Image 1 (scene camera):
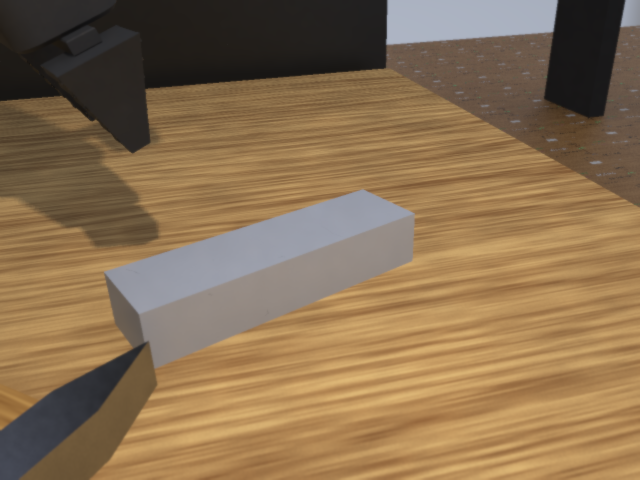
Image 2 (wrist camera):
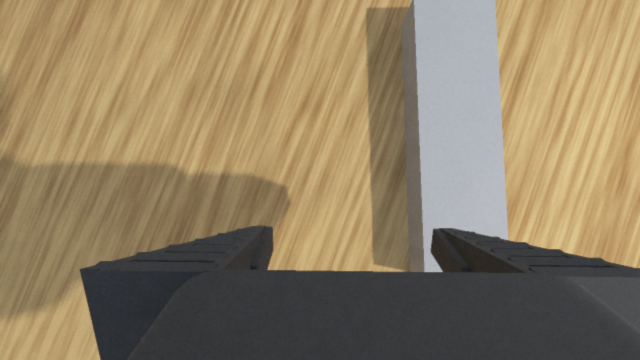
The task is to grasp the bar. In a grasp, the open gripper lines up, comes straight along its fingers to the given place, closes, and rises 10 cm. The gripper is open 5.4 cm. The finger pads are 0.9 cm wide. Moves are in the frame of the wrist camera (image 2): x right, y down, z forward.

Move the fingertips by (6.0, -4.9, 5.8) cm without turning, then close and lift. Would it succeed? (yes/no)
yes

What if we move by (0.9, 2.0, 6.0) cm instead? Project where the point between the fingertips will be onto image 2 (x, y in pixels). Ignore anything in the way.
(357, 256)

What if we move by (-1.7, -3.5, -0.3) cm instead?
(302, 136)

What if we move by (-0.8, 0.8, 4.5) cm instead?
(325, 237)

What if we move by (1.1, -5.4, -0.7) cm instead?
(388, 76)

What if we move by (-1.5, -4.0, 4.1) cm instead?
(310, 138)

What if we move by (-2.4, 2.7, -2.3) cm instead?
(270, 354)
